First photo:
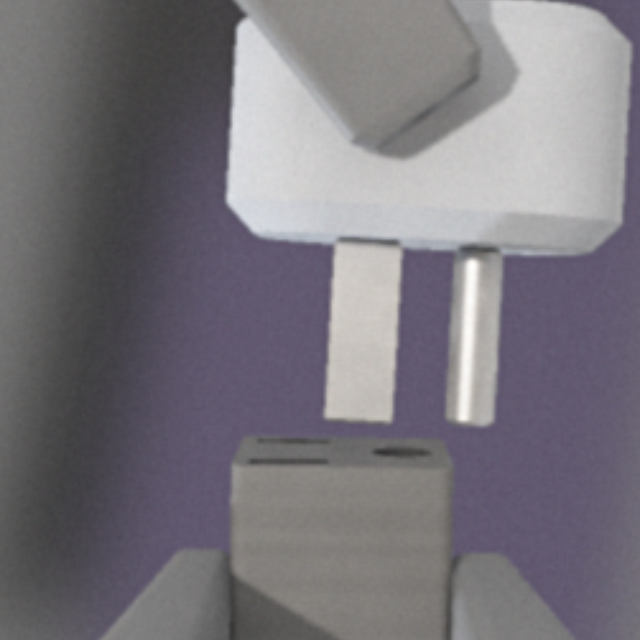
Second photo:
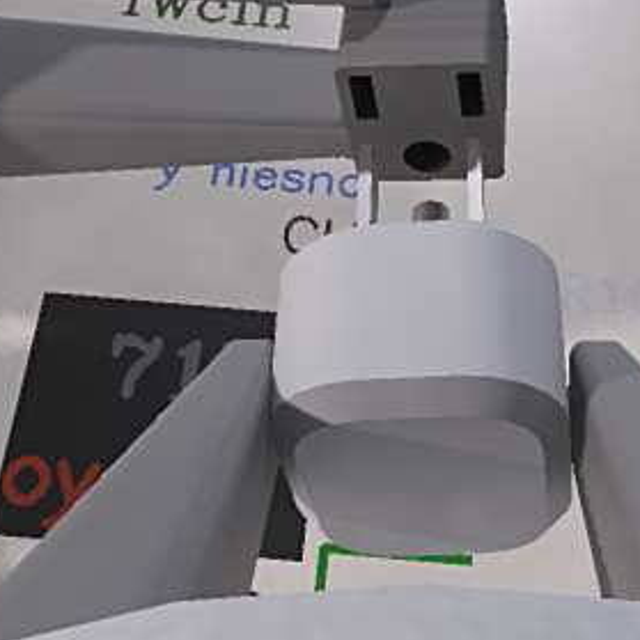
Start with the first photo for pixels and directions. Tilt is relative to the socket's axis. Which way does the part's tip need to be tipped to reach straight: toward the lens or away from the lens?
Away from the lens, by 3°.

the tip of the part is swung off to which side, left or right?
left

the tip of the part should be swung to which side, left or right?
right

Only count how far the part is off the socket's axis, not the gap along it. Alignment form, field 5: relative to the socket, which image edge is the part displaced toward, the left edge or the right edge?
Right edge
